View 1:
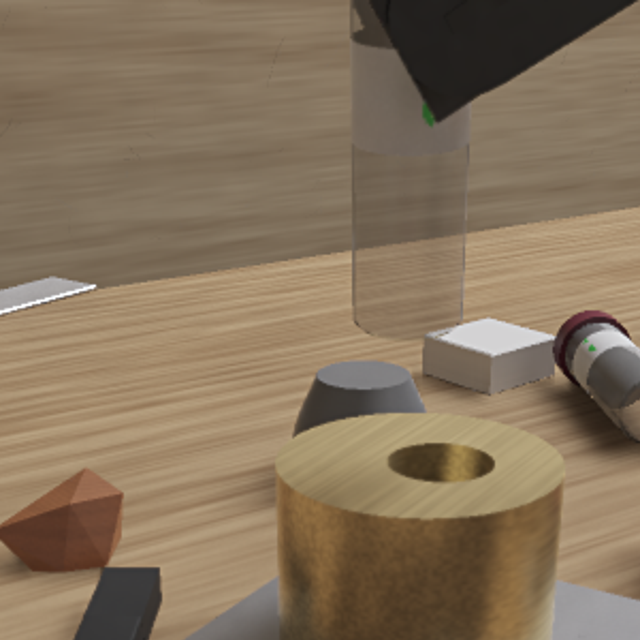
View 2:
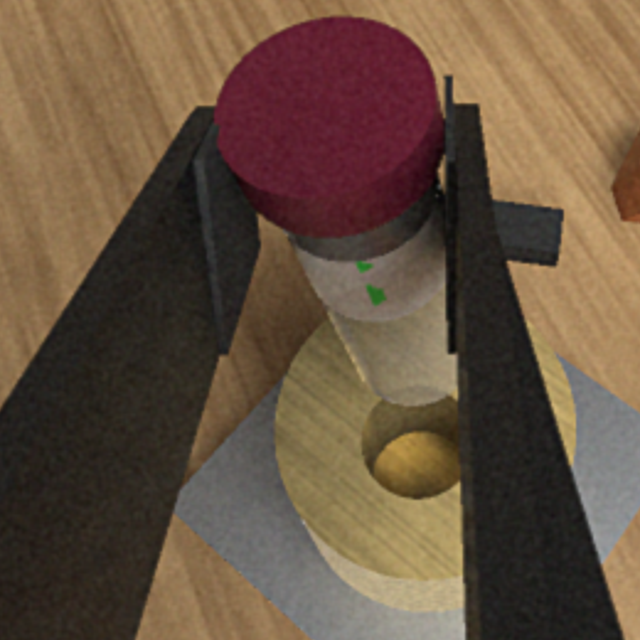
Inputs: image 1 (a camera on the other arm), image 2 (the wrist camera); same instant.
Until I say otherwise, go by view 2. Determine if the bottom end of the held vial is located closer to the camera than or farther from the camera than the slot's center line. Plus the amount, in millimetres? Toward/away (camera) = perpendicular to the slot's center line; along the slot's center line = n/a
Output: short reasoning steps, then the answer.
View 2: tip at x=416, y=348, slot at x=418, y=440
View 1: tip at x=407, y=321, slot at x=440, y=462
Let g be the gap along the axis, d the offset away from view 2's camera, and s the offset to the right in view 2
s ≈ 0.9 mm
In view 2 it looks 14.2 mm out along the axis: 0.28 g + 0.96 d - 0.01 s = 14.2
In view 1 it looks 24.9 mm out along the axis: 0.93 g - 0.1 d + 0.35 s = 24.9
Solving: g = 27.2 mm, d = 6.9 mm
Final answer: 6.9 mm farther
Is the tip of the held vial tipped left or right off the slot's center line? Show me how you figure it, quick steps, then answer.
Tip at x=416, y=348
50 mm back along its center line: x=353, y=180
If it were straight, that would be at x=406, y=189
The difference has a component of 51.9 px left
At about 8.58 px/mm, that's 51.9 / 8.58 = 6.0 mm
Its rear end leans asin(6.0 / 50) = 7° that way, so its tip points right
Final answer: right
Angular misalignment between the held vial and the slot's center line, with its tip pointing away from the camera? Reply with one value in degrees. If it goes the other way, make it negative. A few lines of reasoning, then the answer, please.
Tip at x=416, y=348
50 mm back along its center line: x=353, y=180
If it were straight, that would be at x=406, y=189
The difference has a component of 14.7 px farther from the camera
At about 7.35 px/mm, that's 14.7 / 7.35 = 2.0 mm
Its rear end leans asin(2.0 / 50) = 2° that way, so its tip points closer to the camera
Final answer: -2
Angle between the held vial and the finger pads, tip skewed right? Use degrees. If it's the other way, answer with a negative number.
+7
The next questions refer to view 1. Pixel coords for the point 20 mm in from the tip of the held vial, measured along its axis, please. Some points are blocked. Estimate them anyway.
x=409, y=211
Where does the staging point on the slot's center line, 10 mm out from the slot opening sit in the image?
x=442, y=411
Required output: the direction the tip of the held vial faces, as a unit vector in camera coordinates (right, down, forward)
[0.02, 0.83, 0.55]
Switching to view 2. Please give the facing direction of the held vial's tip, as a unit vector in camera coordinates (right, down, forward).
[0.12, 0.54, 0.83]
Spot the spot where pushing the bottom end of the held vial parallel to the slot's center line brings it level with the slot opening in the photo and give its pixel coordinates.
x=420, y=402
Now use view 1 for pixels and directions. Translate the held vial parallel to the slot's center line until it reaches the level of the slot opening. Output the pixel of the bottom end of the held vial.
x=404, y=463
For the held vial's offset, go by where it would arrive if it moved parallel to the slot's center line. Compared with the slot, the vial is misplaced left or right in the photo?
Left
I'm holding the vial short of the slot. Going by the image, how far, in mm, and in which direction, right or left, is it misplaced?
6.9 mm, left
